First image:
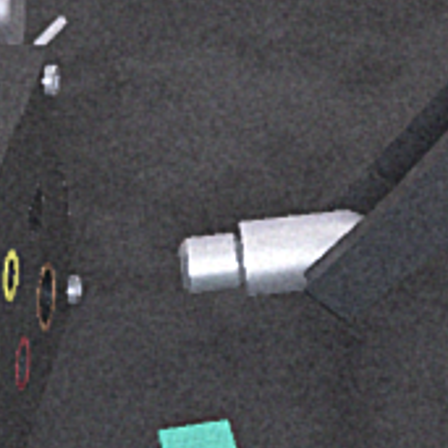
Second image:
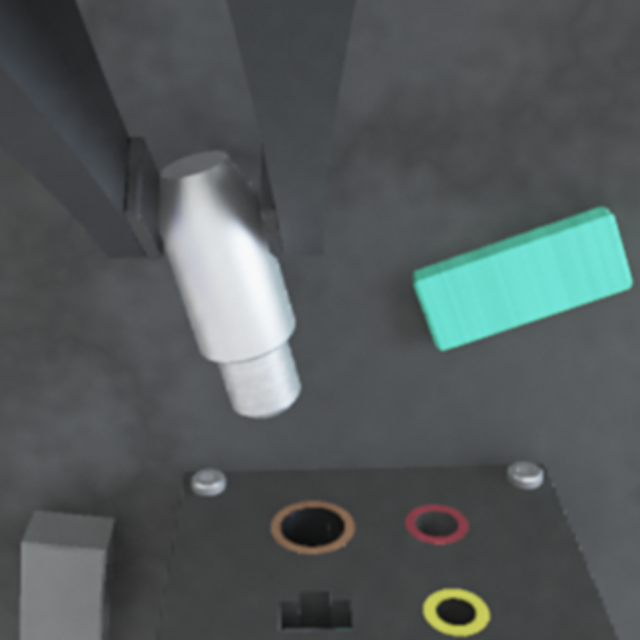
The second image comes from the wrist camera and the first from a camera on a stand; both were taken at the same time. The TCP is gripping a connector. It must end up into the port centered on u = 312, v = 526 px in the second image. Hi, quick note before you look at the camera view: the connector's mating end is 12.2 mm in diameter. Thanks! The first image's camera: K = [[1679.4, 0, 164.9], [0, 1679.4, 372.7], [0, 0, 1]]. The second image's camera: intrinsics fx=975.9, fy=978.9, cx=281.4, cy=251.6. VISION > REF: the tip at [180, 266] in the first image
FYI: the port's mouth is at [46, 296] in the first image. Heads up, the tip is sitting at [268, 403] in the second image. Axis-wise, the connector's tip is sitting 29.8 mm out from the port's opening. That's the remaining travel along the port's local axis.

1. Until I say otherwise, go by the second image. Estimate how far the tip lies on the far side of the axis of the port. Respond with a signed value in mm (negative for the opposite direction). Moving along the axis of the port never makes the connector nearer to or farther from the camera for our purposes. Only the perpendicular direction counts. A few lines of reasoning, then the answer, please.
The second image: tip at [268, 403], port at [312, 526]
The first image: tip at [180, 266], port at [46, 296]
Let g be the gap along the axis, d the offset away from the second image's camera, and s the offset to the right in the second image
s ≈ -7.2 mm
In the second image it looks 20.7 mm out along the axis: 0.8 g + 0.6 d + 0.01 s = 20.7
In the first image it looks -8.5 mm across the axis (down is positive): 0.77 d + 0.64 s = -8.5
Solving: g = 29.8 mm, d = -5.1 mm
=> -5.1

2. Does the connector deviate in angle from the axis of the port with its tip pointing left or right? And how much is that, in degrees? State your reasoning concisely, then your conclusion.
Tip at [268, 403]
30 mm back along its center line: [220, 249]
If it were straight, that would be at [261, 241]
The difference has a component of 41.4 px left
At about 6.16 px/mm, that's 41.4 / 6.16 = 6.7 mm
Its tail end leans asin(6.7 / 30) = 13° that way, so its tip points right
=> right, 13°
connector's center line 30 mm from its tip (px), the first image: [314, 251]
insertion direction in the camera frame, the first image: [-0.99, -0.06, 0.16]
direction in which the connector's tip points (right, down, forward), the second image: [0.26, 0.89, 0.39]
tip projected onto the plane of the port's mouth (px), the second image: [274, 544]
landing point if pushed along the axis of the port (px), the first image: [50, 259]
